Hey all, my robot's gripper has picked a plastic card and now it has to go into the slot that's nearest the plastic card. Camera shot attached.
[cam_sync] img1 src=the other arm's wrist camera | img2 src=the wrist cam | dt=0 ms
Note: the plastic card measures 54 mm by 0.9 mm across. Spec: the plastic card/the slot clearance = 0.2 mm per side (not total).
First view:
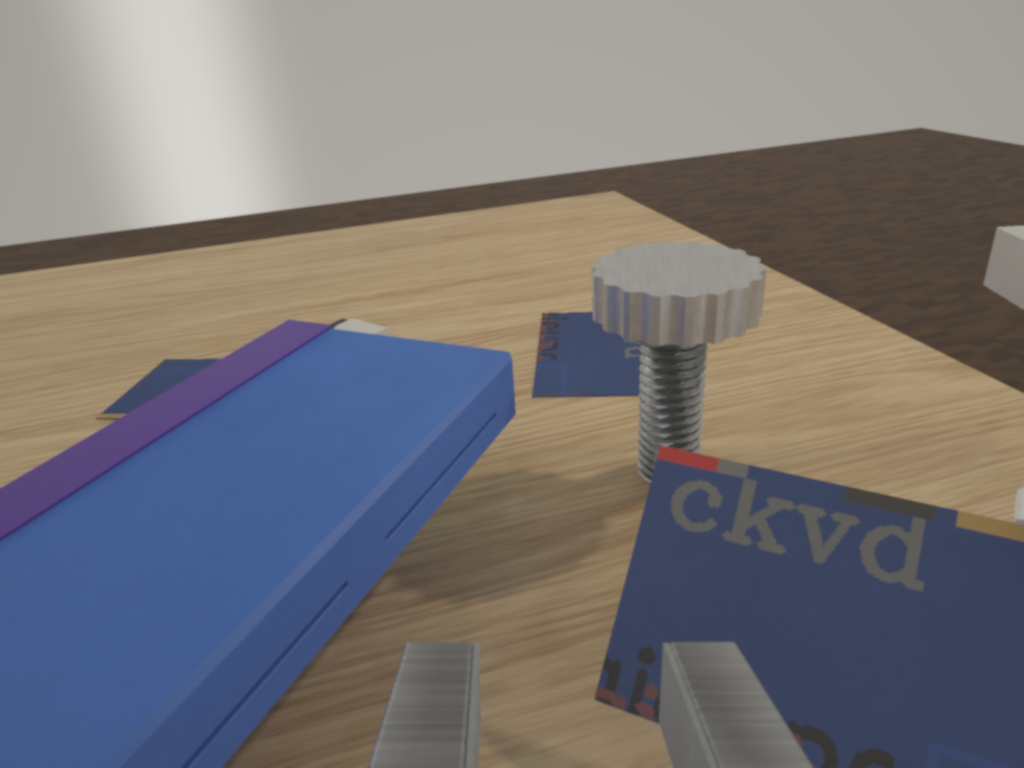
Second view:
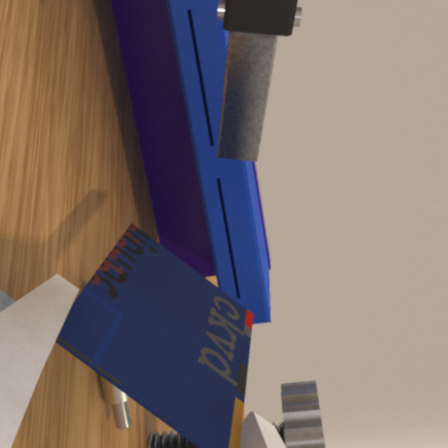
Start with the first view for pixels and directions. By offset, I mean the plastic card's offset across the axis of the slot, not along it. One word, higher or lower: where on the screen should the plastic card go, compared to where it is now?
higher
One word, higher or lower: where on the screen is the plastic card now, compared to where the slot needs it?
lower
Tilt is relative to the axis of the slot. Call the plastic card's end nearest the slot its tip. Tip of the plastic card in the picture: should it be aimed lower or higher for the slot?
lower
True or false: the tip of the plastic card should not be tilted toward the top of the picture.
True
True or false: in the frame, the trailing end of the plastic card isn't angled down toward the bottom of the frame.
False
